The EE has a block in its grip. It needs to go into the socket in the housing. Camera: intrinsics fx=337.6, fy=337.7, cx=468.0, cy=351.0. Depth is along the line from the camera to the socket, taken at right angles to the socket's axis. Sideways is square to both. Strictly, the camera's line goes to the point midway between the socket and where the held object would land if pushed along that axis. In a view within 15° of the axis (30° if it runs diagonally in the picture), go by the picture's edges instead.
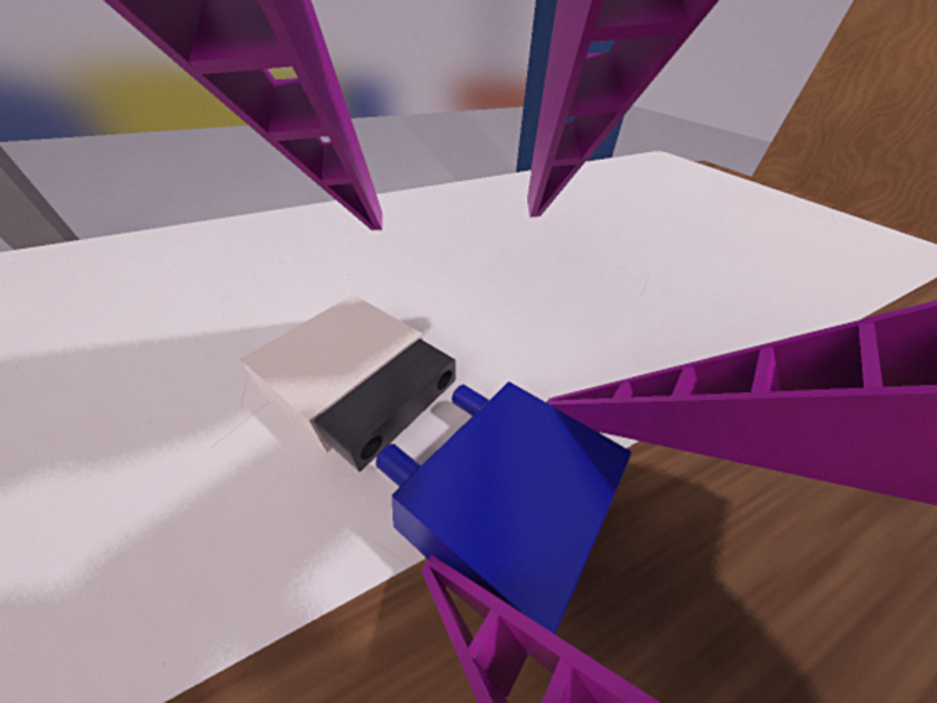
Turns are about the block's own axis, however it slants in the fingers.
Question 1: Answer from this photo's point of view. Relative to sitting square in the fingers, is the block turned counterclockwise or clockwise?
Clockwise
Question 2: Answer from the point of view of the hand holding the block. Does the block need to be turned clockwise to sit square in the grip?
No
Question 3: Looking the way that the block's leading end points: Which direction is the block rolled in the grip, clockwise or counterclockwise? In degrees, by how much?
Clockwise, 9°
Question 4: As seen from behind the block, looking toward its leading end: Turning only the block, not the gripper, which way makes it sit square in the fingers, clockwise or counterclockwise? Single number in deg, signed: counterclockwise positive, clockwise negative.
9
